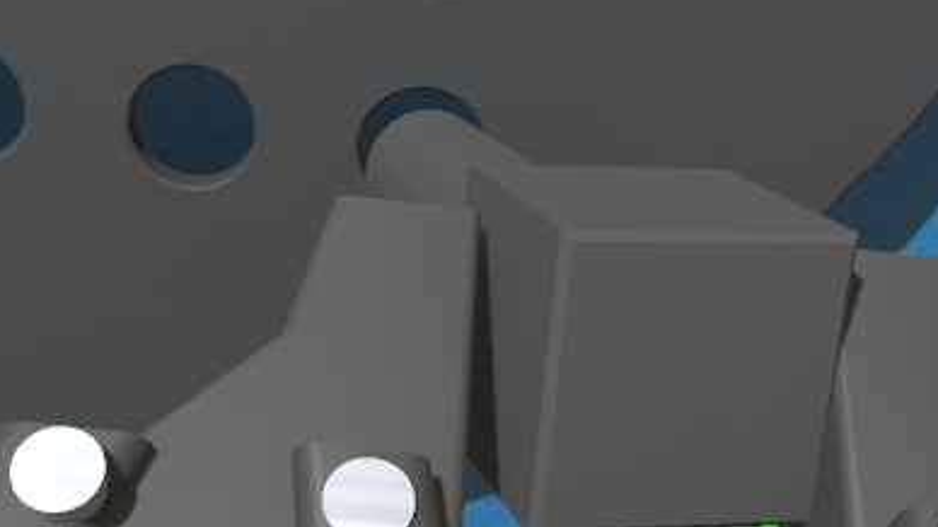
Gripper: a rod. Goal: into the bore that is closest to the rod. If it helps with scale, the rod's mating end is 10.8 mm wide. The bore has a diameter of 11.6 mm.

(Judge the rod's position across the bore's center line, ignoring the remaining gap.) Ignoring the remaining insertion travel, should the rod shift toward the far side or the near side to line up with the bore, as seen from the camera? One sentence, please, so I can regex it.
It should shift toward the far side.
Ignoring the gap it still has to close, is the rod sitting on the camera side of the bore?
Yes
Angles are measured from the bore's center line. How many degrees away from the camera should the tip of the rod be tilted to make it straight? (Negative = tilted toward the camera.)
-8°
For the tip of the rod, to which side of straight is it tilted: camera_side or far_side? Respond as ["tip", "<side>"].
["tip", "far_side"]
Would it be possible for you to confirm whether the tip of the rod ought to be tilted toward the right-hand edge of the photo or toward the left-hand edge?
It ought to be tilted toward the right-hand edge.
